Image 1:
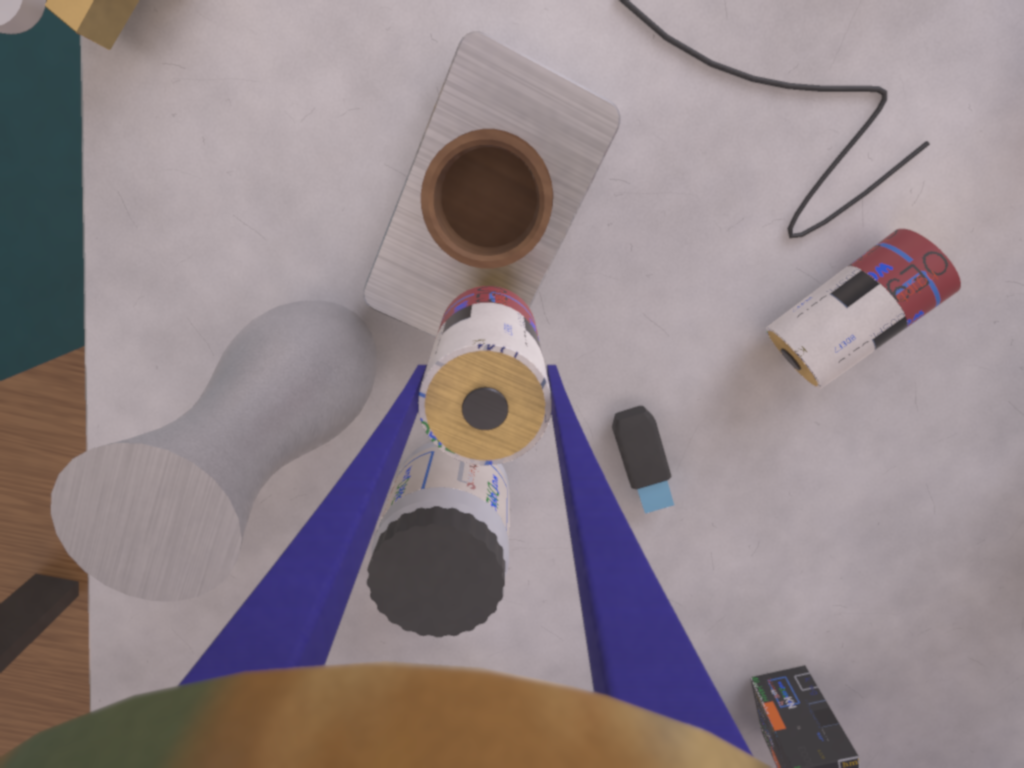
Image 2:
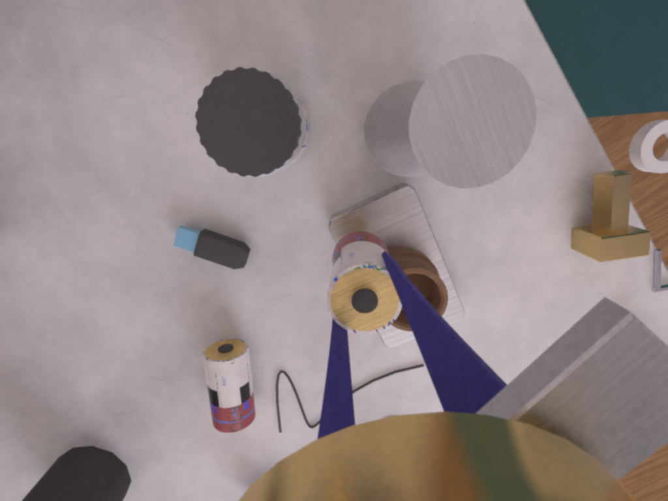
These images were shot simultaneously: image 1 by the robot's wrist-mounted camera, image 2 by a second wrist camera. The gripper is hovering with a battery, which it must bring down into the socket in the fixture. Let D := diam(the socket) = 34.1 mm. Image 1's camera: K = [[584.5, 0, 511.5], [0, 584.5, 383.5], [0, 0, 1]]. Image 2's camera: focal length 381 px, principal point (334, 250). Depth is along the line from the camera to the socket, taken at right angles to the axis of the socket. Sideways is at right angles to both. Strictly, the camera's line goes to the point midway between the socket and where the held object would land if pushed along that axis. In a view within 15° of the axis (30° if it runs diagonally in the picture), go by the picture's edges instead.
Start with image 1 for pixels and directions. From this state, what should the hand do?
Tilt the battery's back end 2.1° up in the image, pivoting on its tip. Shift the battery 42.8 mm up in the image. Then guide it straight in.
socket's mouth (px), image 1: (486, 202)
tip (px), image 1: (488, 333)
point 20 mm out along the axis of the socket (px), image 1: (483, 206)
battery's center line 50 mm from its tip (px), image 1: (485, 390)
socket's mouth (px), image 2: (413, 300)
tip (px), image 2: (360, 258)
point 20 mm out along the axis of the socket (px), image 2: (421, 315)
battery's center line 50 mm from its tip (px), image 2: (363, 290)
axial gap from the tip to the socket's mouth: 0.8 mm
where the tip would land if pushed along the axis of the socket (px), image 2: (360, 258)
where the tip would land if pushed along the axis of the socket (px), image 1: (488, 332)
